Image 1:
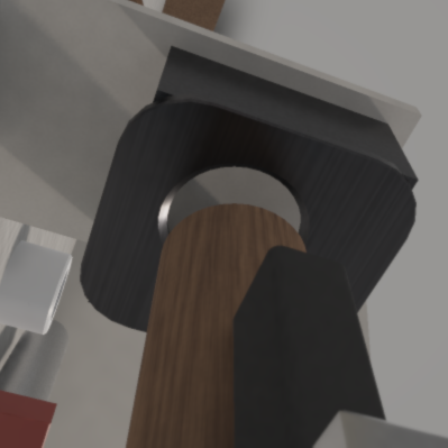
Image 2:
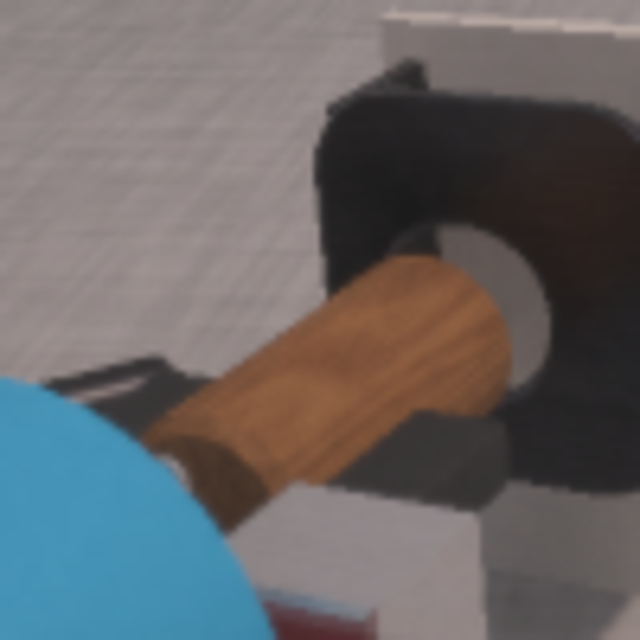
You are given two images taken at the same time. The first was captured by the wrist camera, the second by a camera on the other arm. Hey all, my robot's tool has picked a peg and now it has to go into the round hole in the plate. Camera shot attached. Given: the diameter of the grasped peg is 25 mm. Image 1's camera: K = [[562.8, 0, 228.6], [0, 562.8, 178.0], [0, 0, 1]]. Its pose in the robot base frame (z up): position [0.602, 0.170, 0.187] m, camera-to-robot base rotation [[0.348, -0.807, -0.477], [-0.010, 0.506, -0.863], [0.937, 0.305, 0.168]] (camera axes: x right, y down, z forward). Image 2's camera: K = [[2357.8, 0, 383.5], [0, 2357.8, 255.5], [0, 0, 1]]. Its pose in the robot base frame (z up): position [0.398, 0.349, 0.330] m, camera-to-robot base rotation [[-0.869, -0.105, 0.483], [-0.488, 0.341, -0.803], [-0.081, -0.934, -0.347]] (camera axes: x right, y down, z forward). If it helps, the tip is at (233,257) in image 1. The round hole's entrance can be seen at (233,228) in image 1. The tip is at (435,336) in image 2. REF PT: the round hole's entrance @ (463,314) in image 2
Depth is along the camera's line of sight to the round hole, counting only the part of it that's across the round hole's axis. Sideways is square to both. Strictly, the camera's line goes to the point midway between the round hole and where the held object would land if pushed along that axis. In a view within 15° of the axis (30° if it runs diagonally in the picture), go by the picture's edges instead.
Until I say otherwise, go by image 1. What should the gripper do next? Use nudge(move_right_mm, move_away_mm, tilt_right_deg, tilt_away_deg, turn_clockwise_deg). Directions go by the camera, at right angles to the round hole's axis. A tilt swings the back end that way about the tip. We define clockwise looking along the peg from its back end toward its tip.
nudge(-0.1, 0.0, 0, 0, 0)
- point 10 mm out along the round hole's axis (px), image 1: (233,263)
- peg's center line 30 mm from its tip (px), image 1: (233,405)
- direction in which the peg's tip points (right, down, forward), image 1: [0.01, -0.51, 0.86]
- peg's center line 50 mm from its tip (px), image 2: (238,492)
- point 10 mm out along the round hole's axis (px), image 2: (430,341)
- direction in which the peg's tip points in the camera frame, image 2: [0.48, -0.34, 0.81]
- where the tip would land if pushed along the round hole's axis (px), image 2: (463,314)
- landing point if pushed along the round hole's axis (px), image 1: (234,229)
